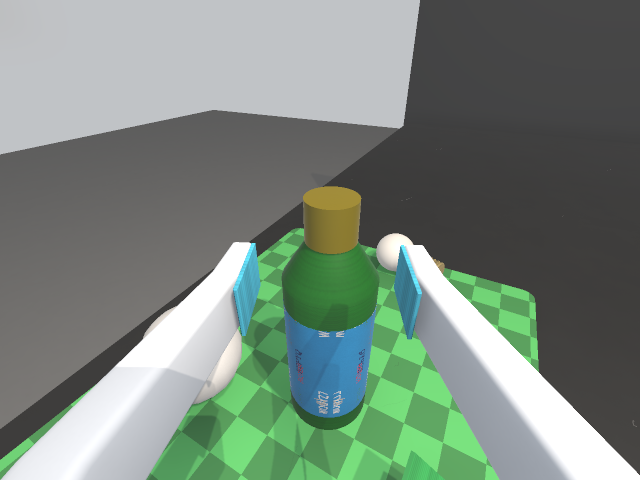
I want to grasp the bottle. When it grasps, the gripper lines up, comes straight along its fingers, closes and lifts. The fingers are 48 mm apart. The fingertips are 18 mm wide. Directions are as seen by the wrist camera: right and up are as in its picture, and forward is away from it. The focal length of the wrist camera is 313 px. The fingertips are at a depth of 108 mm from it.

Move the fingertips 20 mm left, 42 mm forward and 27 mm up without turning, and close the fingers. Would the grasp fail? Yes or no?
Yes

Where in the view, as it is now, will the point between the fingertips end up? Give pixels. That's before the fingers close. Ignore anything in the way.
[283, 201]

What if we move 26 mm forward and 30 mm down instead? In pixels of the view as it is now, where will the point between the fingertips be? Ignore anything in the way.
[325, 329]

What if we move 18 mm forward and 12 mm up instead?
[326, 232]

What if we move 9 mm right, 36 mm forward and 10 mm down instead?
[343, 280]

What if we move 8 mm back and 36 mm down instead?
[327, 380]
